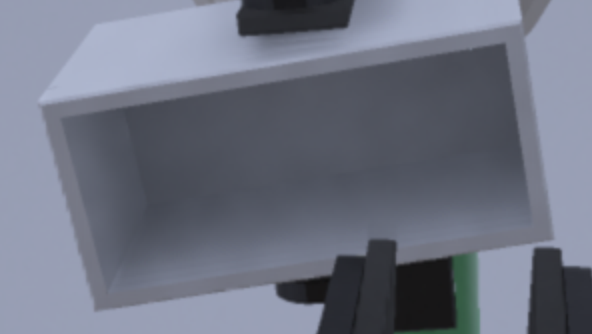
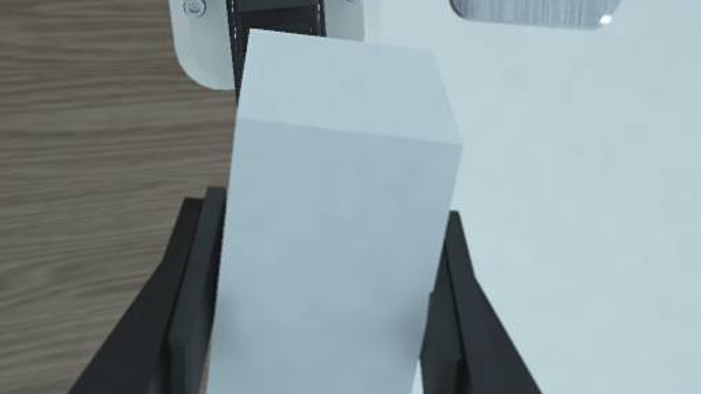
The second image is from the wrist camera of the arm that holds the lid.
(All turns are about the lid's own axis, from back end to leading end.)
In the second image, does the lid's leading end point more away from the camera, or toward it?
Away
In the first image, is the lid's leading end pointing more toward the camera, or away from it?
Toward
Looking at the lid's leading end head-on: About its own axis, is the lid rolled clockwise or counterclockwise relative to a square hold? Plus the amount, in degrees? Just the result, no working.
Counterclockwise, 5°
